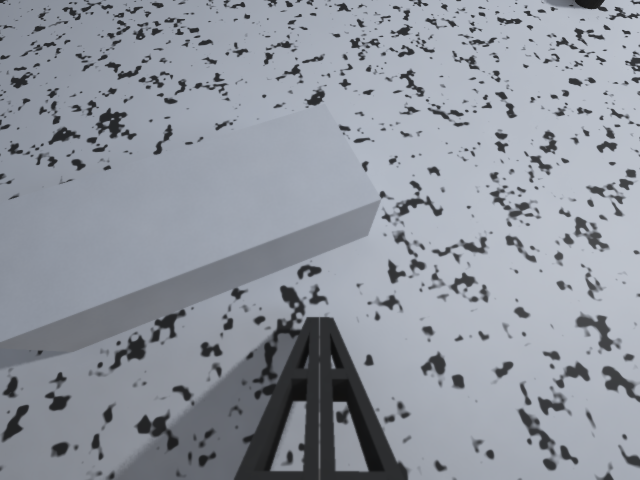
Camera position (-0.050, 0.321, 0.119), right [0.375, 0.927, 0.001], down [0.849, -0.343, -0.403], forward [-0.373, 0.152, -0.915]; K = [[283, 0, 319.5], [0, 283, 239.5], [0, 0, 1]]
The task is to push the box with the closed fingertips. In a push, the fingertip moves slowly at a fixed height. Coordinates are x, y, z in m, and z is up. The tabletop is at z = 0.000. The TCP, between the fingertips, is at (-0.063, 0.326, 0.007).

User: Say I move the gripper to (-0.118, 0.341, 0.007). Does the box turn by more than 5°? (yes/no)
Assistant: yes

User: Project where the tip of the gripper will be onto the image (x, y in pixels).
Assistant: (304, 197)

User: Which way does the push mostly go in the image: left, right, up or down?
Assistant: up

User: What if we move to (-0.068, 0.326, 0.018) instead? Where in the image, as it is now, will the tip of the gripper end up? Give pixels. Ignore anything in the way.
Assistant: (314, 306)
